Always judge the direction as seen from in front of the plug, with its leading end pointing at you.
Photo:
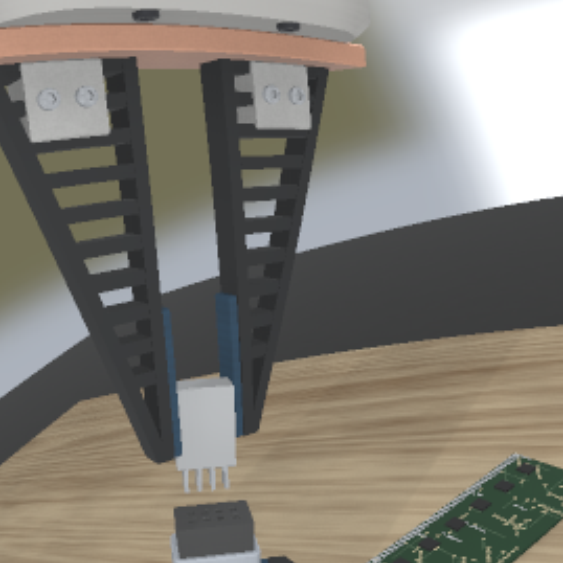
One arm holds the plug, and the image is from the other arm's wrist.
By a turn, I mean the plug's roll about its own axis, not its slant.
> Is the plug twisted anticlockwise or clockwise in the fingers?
Anticlockwise
